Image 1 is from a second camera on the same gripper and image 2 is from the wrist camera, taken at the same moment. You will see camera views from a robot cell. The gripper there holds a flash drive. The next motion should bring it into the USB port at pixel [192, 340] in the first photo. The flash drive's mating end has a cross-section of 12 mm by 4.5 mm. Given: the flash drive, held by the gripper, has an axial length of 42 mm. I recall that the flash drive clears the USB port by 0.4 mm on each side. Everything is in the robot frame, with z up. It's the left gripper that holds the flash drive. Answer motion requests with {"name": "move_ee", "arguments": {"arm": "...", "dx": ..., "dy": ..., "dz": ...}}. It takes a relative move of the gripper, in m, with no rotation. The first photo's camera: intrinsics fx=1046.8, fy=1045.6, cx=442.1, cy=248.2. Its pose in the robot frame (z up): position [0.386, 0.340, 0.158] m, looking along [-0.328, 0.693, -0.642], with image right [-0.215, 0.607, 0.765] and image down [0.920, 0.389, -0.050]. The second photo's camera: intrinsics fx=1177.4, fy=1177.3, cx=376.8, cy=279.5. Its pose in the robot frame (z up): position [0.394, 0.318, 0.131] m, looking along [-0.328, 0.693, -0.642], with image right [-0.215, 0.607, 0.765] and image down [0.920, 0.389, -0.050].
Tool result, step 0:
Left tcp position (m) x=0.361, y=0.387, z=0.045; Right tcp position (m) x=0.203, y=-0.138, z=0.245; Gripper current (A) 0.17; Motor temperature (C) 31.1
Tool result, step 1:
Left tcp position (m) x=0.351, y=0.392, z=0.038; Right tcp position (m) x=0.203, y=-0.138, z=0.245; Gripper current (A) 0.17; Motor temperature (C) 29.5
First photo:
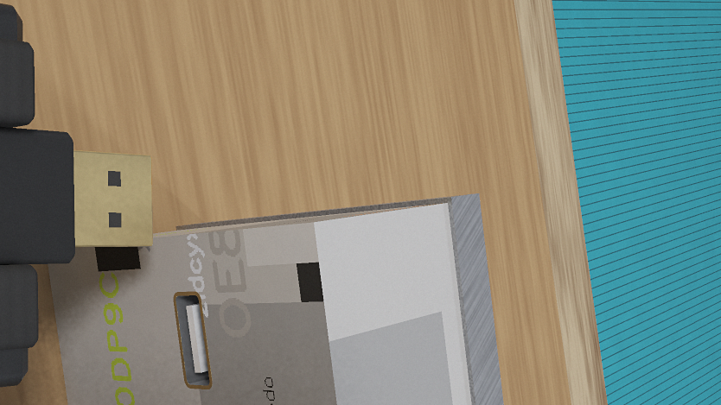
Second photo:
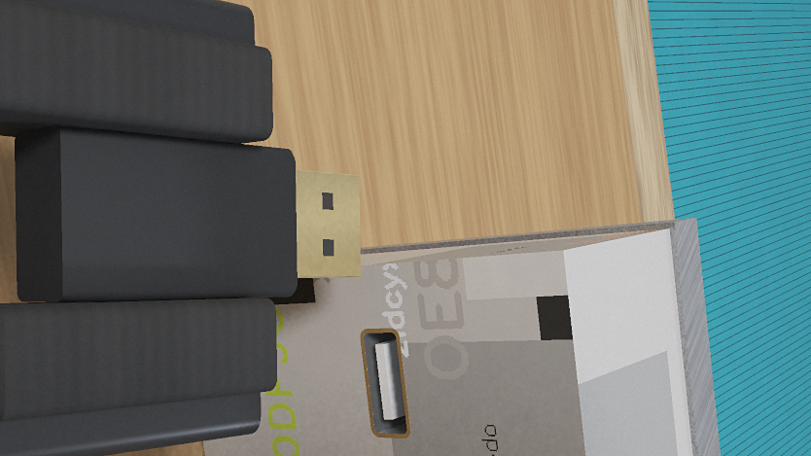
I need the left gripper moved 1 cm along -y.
{"name": "move_ee", "arguments": {"arm": "left", "dx": 0.000, "dy": -0.010, "dz": 0.000}}
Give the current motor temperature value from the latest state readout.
29.5 C
